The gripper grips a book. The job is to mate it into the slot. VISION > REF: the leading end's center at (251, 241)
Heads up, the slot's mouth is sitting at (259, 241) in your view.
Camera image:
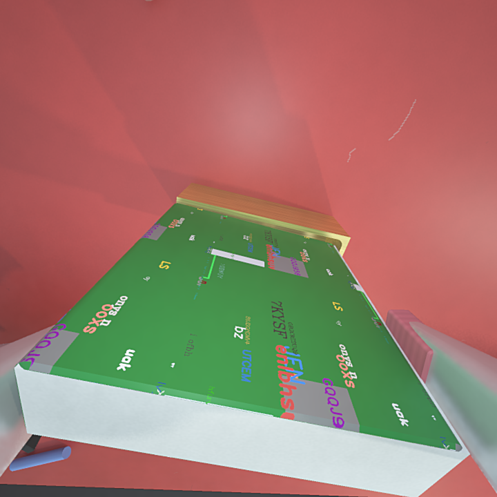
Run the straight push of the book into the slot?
Not yet. Shift the book 4.4 mm to the right and 0.8 mm away from the viewer. Then push it straight in.

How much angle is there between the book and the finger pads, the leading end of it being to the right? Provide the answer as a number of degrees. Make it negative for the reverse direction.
0

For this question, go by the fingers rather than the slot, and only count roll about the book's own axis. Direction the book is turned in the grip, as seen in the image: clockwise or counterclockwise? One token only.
clockwise
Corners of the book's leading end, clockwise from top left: (173, 202), (334, 245), (319, 275), (168, 237)
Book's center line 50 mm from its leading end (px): (249, 299)
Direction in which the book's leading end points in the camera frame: [0.02, -0.44, 0.90]
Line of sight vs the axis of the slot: 25 deg
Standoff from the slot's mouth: 1.9 mm
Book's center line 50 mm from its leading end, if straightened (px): (249, 299)
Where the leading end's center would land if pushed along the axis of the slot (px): (251, 240)
